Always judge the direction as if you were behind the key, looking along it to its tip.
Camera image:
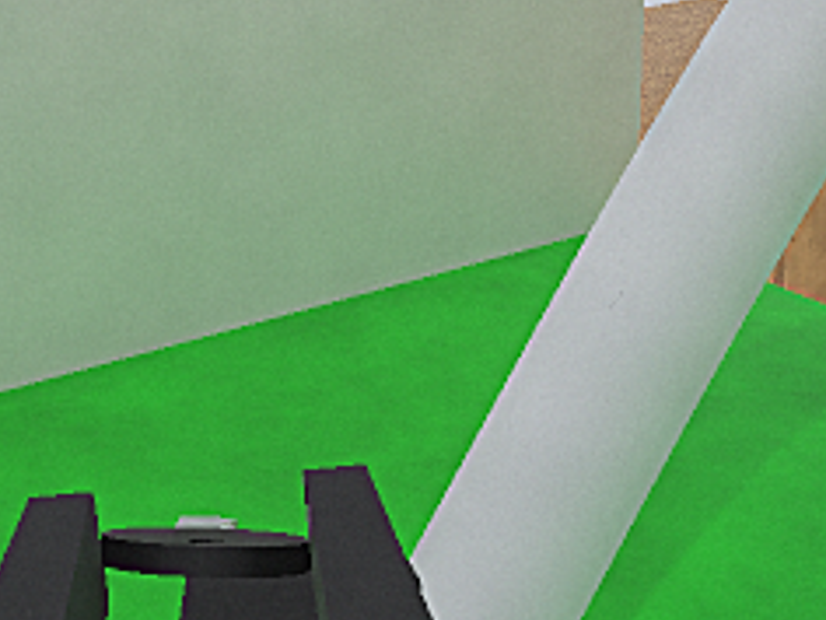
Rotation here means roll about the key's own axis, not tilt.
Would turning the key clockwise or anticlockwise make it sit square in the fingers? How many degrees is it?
anticlockwise, 8°
